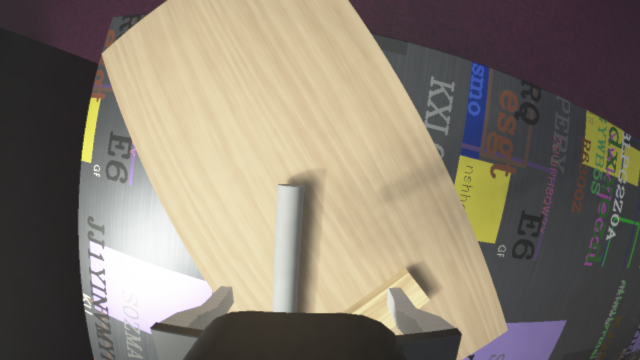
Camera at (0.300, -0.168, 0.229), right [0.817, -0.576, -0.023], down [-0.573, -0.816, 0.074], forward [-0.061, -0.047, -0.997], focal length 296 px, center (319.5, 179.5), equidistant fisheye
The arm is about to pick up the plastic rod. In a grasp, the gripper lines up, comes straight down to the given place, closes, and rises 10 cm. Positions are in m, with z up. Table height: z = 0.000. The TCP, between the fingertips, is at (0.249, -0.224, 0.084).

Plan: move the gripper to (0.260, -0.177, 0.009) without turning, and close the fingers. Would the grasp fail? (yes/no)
no

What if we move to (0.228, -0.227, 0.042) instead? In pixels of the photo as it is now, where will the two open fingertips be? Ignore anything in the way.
(230, 286) and (352, 289)

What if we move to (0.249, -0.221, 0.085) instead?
(228, 291) and (385, 293)
